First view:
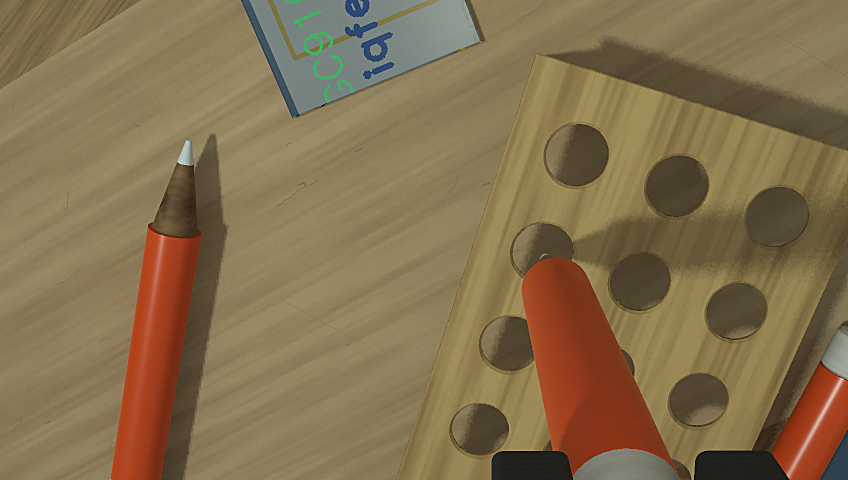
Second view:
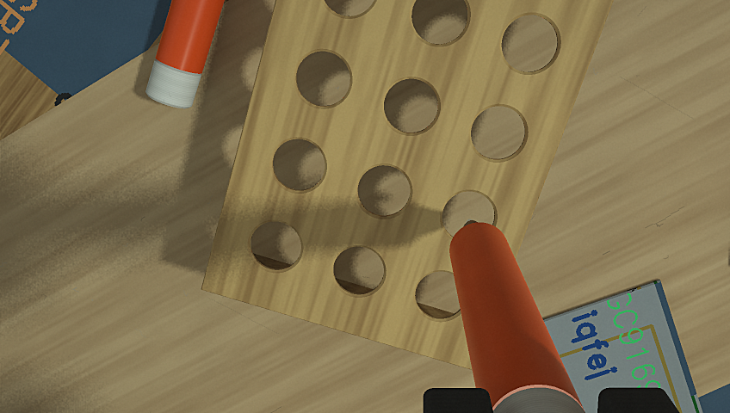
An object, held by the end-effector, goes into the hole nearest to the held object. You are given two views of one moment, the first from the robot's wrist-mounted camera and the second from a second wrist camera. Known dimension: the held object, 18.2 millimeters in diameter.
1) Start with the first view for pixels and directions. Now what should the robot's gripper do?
It's lined up and straight, so slide it straight in.
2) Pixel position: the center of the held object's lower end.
(544, 256)
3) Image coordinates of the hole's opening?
(543, 253)
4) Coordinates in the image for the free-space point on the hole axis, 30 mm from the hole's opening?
(553, 283)
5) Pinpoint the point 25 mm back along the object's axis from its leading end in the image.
(553, 281)
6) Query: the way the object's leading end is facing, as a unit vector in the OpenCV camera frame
[0.04, -0.26, 0.97]
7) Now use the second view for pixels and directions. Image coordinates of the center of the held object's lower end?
(469, 221)
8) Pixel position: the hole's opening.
(468, 217)
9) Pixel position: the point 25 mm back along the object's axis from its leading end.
(476, 243)
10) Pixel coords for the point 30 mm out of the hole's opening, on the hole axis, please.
(477, 243)
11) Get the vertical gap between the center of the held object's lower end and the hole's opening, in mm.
4
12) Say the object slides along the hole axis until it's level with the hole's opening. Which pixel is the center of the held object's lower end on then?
(468, 218)
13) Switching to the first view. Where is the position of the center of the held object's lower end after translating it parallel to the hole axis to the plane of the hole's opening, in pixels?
(543, 252)
